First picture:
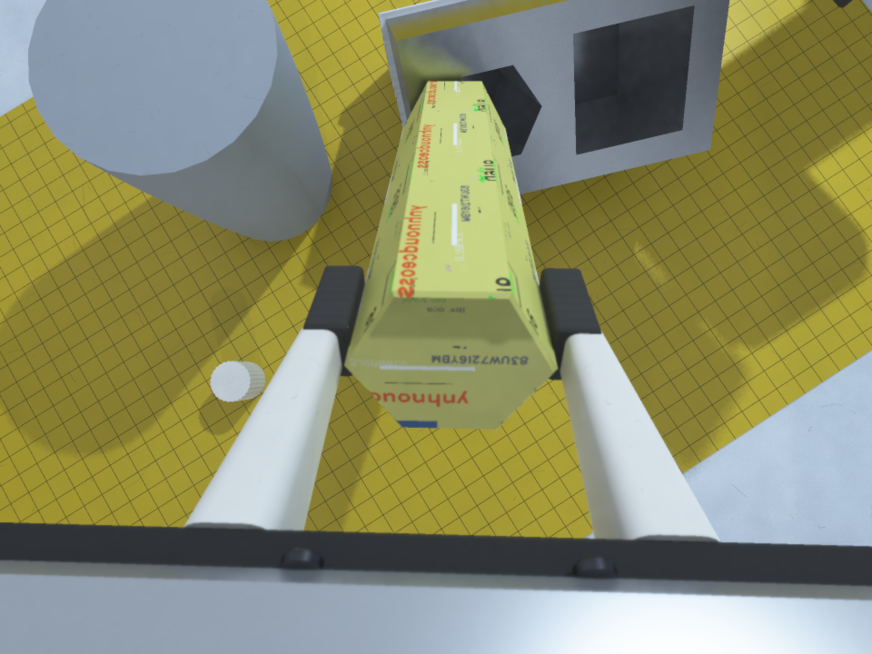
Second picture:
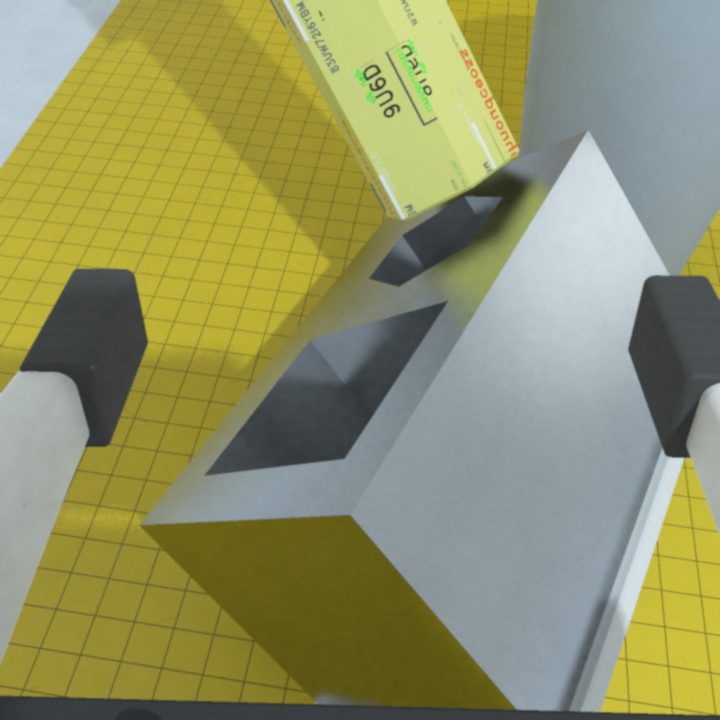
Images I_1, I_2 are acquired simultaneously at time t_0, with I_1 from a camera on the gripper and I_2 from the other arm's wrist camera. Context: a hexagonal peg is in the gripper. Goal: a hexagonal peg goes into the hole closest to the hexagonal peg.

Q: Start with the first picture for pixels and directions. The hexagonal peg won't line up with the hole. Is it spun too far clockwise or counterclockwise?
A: It's spun 10.2° too far clockwise.

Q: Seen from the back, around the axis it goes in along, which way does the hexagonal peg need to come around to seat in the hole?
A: Counterclockwise

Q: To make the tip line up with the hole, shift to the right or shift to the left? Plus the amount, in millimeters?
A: 16.8 mm right

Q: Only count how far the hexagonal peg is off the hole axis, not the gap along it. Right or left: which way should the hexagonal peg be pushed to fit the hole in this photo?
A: It should be pushed to the right.

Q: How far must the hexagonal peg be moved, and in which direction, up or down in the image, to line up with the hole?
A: 2.2 mm up

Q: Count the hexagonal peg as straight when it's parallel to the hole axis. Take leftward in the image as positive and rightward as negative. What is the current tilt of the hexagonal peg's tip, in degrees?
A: -9.6°

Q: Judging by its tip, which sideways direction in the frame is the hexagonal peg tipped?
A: Right

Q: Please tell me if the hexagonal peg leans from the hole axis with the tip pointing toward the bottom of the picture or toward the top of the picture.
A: Up

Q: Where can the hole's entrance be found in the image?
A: (492,117)

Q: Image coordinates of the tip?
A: (454,128)

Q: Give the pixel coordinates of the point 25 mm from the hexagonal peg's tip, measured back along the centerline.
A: (453,151)

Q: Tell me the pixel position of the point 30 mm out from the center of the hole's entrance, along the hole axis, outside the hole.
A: (511,139)

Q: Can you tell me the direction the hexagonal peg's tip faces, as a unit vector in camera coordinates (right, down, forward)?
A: [0.03, -0.62, 0.78]

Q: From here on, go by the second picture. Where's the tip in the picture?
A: (452,187)

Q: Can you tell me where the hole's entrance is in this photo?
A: (433,239)

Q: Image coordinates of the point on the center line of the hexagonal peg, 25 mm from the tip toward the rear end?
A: (408,102)

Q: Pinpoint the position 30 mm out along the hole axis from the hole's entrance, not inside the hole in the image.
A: (368,143)

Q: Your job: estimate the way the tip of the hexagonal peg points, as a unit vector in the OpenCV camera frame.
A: [0.49, 0.84, 0.25]

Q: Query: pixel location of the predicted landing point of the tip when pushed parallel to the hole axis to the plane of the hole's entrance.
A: (461,202)

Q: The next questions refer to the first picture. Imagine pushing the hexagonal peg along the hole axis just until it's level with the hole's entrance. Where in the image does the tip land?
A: (451,124)
